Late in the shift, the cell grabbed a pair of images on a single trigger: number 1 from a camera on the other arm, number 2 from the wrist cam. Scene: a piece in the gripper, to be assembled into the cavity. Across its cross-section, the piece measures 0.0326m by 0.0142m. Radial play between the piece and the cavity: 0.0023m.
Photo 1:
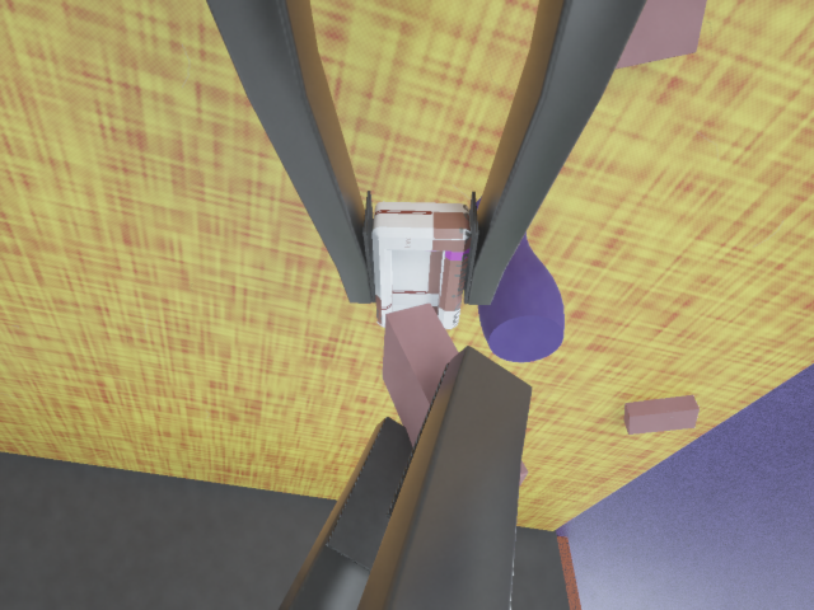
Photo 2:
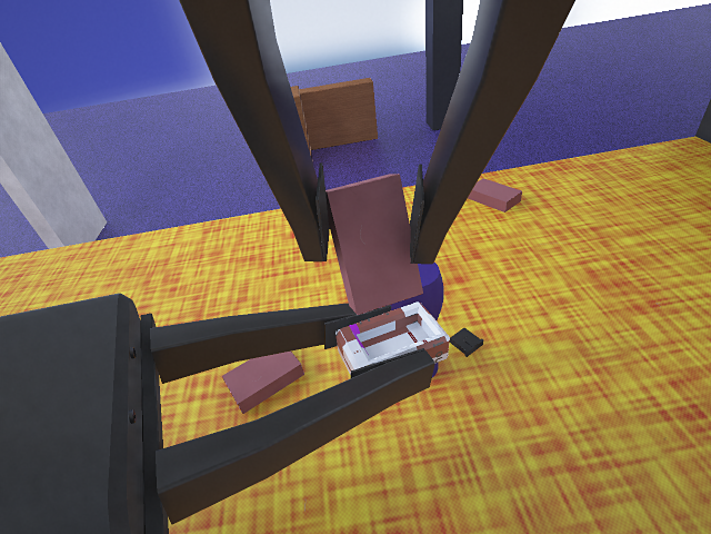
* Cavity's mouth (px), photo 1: [416, 291]
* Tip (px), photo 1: [404, 341]
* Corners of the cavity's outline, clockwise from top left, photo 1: [390, 253], [445, 255], [438, 323], [391, 321]
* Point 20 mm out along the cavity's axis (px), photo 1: [415, 334]
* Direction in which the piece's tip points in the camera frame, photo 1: [-0.37, -0.70, 0.61]
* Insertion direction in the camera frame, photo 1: [0.03, -0.76, 0.65]
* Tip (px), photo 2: [385, 300]
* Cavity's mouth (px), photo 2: [395, 332]
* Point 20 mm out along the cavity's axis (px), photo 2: [395, 304]
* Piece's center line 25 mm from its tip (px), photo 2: [374, 249]
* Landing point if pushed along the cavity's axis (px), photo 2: [387, 341]
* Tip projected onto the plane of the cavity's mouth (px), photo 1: [406, 278]
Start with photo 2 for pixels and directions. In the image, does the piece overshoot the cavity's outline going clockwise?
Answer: Yes.
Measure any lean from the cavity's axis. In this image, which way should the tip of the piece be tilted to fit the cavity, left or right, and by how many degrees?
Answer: Left, 10 degrees
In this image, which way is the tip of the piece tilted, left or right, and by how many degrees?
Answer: Right, 10 degrees
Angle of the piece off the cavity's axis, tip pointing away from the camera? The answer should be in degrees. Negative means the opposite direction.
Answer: -21
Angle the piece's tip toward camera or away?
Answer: away
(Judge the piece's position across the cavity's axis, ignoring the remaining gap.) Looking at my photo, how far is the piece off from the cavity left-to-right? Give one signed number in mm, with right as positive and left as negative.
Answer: -4.5 mm
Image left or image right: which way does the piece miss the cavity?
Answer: Image left
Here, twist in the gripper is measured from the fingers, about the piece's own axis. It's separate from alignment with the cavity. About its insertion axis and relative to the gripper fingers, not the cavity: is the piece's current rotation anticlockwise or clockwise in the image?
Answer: anticlockwise
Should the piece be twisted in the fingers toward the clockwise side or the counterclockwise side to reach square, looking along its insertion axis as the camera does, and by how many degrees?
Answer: the clockwise side, 18 degrees
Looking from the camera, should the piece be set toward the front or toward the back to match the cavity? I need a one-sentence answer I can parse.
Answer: It should be set toward the back.
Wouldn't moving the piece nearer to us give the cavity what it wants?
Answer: No
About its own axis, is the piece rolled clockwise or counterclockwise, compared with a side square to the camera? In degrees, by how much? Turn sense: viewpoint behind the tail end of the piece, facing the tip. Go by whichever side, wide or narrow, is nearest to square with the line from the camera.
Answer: 15 degrees counterclockwise
